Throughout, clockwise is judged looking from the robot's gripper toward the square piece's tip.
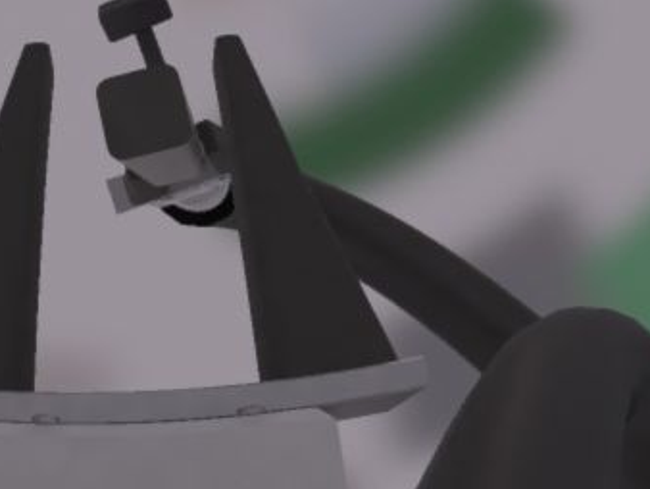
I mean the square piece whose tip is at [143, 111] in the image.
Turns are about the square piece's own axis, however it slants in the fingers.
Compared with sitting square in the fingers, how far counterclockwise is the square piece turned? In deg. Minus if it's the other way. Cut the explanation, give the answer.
6
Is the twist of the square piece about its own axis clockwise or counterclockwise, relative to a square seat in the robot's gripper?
Counterclockwise
